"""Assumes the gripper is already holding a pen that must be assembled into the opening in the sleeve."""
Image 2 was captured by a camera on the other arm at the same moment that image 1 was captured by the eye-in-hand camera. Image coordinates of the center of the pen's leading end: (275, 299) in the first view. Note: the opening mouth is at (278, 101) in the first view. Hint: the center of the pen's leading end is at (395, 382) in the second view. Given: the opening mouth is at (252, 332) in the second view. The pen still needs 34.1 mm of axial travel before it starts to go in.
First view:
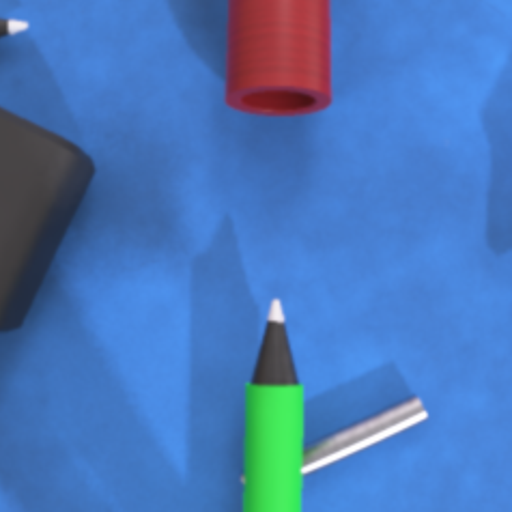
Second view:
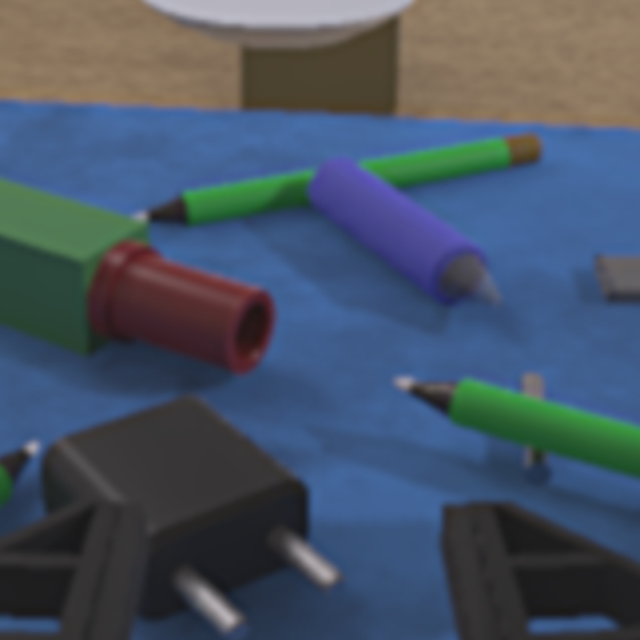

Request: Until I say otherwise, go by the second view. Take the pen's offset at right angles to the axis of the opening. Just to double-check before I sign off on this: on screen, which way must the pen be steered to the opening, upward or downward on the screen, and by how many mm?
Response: Upward, 1.1 mm
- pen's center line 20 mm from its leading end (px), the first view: (274, 417)
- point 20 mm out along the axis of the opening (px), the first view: (276, 215)
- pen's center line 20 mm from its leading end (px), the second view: (486, 409)
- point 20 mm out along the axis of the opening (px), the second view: (334, 358)
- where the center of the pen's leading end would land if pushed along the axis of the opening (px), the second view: (252, 337)
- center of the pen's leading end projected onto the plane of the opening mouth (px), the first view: (279, 104)
